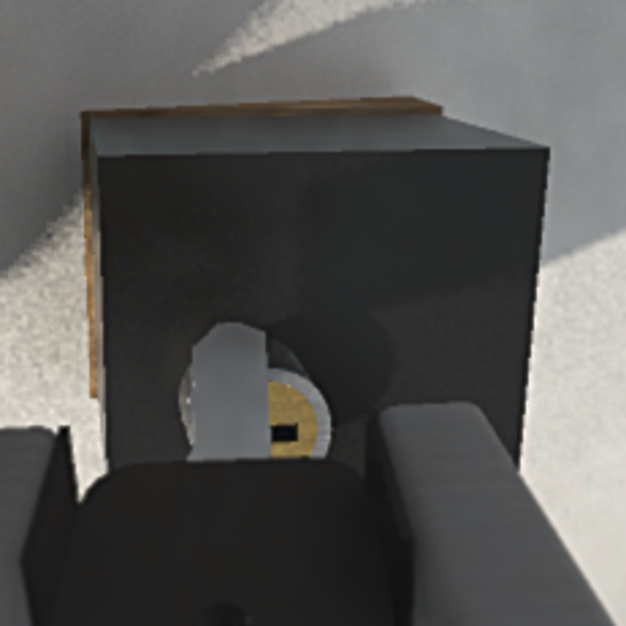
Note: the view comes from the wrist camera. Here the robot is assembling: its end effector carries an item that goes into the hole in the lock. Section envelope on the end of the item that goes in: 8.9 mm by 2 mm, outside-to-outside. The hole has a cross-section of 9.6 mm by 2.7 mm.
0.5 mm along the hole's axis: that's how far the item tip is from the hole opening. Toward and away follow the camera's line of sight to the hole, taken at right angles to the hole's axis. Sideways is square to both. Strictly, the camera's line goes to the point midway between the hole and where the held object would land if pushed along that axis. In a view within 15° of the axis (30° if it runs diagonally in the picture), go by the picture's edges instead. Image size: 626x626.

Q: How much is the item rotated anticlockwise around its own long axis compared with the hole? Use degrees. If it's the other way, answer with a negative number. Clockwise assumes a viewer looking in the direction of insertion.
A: 4

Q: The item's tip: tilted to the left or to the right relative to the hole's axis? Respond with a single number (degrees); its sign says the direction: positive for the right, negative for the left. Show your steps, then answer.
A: Tip at (228, 330)
30 mm back along its center line: (225, 476)
If it were straight, that would be at (282, 435)
The difference has a component of 69.9 px to the left
At about 10.62 px/mm, that's 69.9 / 10.62 = 6.6 mm
Its back end leans asin(6.6 / 30) = 13° that way, so its tip points to the right
So: 13

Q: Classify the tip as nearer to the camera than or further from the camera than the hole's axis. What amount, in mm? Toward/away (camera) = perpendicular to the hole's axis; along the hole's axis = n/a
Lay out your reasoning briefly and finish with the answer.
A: Tip at (228, 330), hole at (262, 434)
Gap along the axis ≈ 0.5 mm
Pushed straight in, it lands at (228, 328)
Its miss has a component of 110.2 px nearer to the camera
Scale that way ≈ 7.18 px/mm
Offset = 110.2 / 7.18 = 15.3 mm
So: 15.3 mm nearer

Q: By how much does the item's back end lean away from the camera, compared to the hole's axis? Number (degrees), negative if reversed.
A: 3
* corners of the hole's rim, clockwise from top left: (225, 428), (298, 423), (297, 441), (225, 446)
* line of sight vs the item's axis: 27°
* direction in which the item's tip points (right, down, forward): [0.01, -0.39, 0.92]
